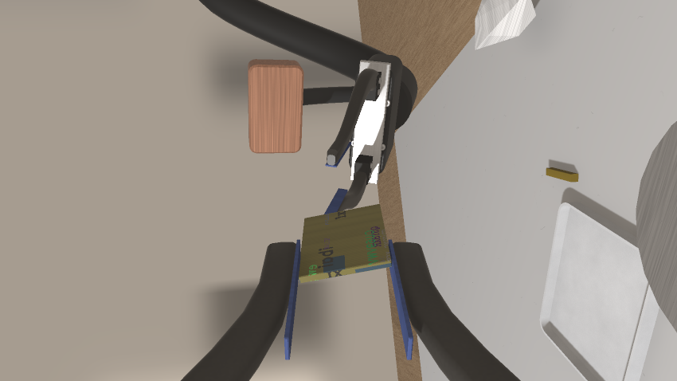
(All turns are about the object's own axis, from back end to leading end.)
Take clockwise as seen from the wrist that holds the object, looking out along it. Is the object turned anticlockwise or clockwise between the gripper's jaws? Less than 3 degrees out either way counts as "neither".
Anticlockwise
